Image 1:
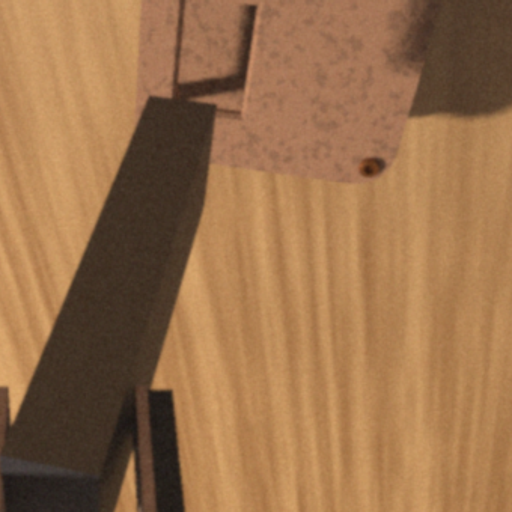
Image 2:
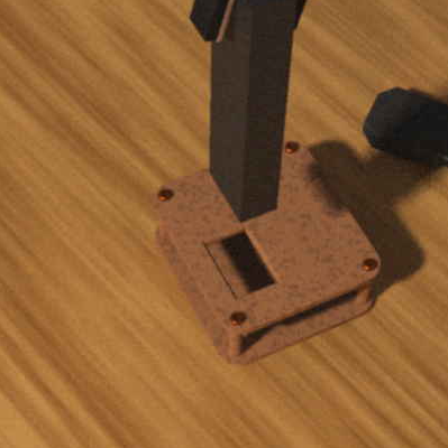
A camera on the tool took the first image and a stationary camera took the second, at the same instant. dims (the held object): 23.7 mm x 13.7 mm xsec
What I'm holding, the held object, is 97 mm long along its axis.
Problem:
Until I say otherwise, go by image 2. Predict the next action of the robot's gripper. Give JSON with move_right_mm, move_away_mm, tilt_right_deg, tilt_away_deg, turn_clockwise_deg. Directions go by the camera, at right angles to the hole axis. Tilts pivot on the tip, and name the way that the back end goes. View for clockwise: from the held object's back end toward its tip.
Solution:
{"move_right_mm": 0.9, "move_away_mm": 0.1, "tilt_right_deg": 0, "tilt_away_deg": 0, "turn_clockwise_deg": 0}
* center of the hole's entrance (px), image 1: (213, 60)
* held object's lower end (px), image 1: (177, 152)
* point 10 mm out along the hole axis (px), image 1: (206, 80)
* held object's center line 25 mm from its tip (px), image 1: (153, 222)
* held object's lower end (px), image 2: (242, 190)
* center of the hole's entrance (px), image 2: (241, 261)
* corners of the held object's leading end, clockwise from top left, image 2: (209, 172), (244, 158), (277, 209), (240, 223)
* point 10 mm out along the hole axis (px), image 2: (242, 245)
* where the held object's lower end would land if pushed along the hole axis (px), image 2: (238, 261)
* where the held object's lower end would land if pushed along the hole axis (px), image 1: (210, 58)
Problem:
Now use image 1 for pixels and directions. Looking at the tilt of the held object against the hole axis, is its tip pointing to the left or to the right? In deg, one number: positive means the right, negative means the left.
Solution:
0
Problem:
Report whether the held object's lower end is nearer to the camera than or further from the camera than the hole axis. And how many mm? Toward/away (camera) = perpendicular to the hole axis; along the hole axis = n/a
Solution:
nearer, 0.2 mm
